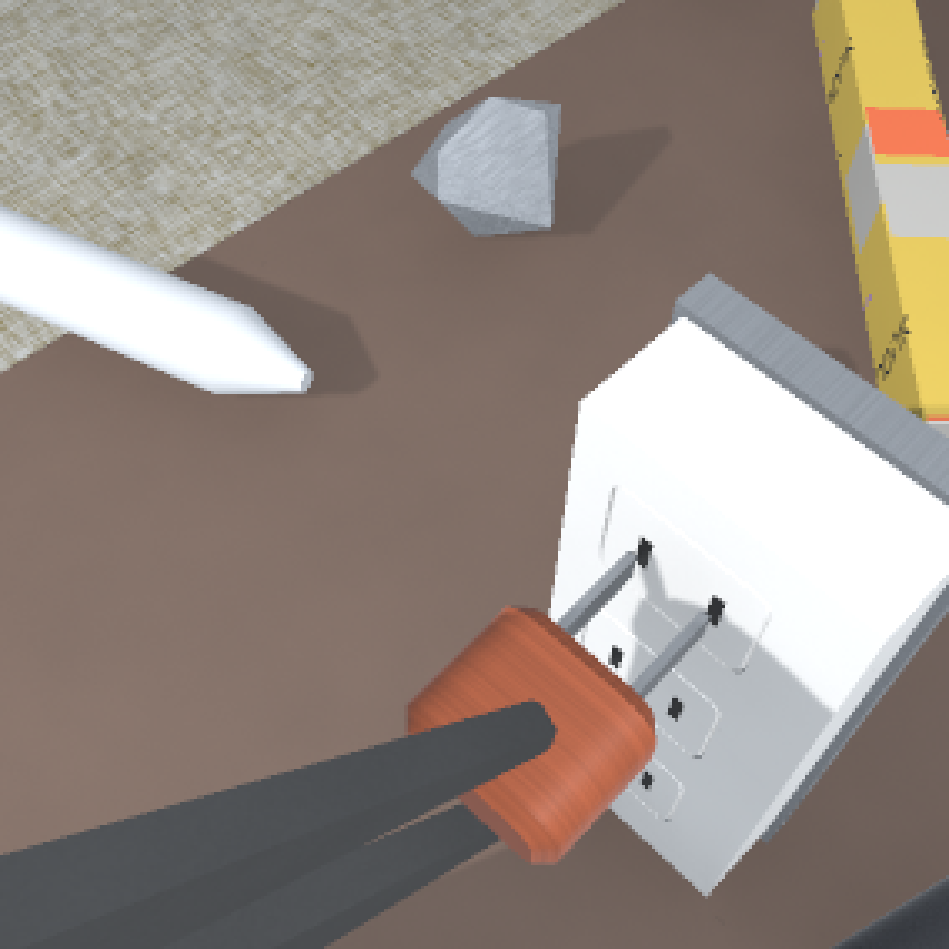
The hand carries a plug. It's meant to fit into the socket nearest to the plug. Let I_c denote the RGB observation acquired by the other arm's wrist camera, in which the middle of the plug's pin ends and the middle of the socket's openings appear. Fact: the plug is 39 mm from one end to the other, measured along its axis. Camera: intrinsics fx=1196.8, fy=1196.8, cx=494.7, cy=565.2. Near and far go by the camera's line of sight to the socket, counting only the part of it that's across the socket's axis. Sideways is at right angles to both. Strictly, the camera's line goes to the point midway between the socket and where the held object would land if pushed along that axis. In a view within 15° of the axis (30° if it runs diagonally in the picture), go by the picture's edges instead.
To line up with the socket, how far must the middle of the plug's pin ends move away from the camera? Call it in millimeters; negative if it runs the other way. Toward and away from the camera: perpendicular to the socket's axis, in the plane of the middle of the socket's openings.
0.1
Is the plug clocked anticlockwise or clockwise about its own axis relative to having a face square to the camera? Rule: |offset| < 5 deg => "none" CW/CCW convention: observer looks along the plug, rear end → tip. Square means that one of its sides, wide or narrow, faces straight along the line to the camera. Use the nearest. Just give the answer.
anticlockwise
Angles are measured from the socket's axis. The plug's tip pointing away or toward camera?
toward
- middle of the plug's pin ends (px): [667, 590]
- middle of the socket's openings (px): [678, 581]
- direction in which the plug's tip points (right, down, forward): [0.69, -0.67, 0.28]
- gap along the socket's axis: 2.2 mm
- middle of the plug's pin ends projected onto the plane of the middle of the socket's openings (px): [678, 580]
